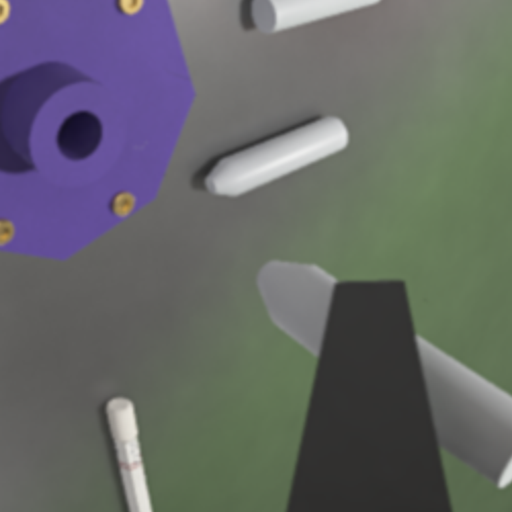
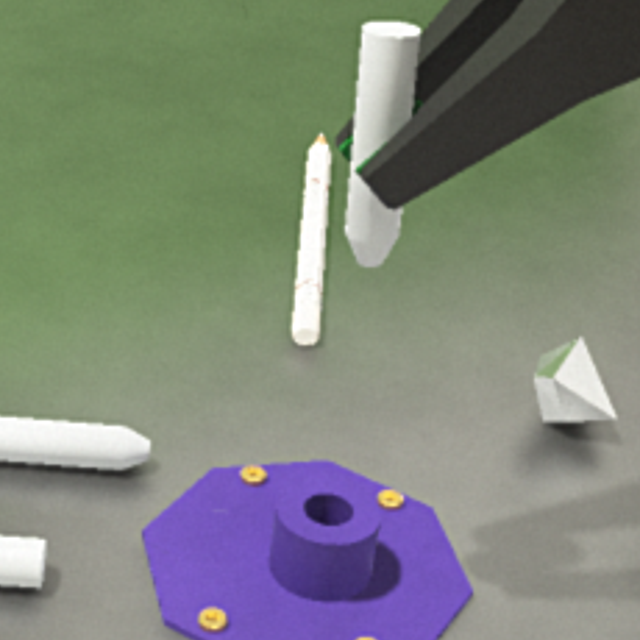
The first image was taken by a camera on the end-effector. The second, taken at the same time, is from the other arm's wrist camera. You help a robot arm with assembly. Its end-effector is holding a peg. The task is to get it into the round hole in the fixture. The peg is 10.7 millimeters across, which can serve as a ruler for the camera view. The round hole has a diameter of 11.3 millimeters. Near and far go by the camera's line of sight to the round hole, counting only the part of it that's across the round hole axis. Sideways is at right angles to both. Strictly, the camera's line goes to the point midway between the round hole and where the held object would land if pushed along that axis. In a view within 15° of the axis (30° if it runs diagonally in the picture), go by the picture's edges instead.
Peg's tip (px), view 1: (267, 273)
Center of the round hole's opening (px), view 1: (79, 135)
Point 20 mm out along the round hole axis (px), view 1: (125, 169)
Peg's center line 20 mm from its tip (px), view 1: (364, 345)
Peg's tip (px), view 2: (369, 262)
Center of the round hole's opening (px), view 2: (328, 509)
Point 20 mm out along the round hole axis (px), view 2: (339, 438)
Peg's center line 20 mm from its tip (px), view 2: (378, 168)
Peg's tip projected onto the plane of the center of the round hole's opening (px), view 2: (331, 509)
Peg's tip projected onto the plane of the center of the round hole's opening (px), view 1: (77, 136)
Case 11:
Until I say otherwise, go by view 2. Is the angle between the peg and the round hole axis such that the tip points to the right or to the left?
Right
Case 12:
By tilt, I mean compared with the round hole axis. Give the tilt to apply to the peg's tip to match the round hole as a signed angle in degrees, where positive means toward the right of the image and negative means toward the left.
-3°
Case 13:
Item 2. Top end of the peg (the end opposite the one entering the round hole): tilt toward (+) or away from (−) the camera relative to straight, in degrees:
-7°
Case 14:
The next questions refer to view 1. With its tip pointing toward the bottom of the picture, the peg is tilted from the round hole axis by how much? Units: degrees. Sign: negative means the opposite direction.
-3
